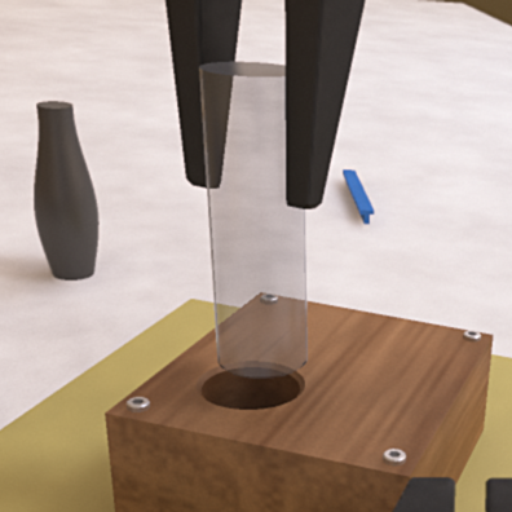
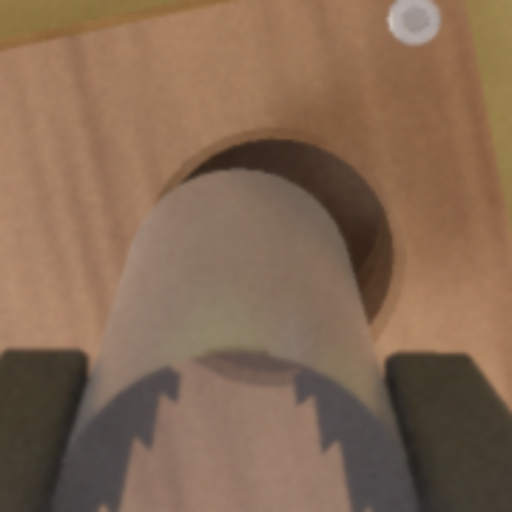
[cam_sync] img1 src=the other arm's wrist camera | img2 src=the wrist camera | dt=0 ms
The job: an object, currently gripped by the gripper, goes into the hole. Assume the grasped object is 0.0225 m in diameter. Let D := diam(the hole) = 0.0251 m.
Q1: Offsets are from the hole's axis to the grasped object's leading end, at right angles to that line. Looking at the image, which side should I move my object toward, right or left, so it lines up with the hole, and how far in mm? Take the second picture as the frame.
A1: Right, 3.5 mm
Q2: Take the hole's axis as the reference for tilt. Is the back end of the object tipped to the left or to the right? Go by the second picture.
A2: right
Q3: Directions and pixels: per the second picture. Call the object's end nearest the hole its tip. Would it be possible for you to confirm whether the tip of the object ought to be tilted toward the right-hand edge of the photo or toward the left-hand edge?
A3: It ought to be tilted toward the right-hand edge.
